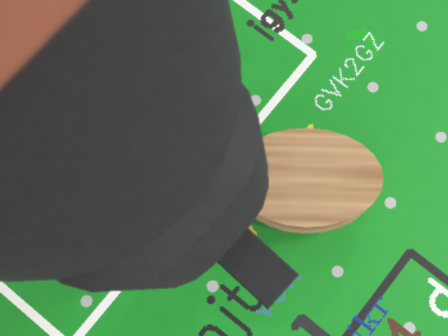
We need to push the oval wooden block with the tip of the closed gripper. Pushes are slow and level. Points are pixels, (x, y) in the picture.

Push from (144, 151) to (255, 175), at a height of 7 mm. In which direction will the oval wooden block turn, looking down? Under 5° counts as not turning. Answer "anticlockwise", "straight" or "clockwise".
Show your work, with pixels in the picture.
In the picture, it goes mostly right.
The center of mass is at (305, 183).
The push's line passes through the center of mass.
Pushing right, through the center of mass, slides it with almost no turn.
Answer: straight
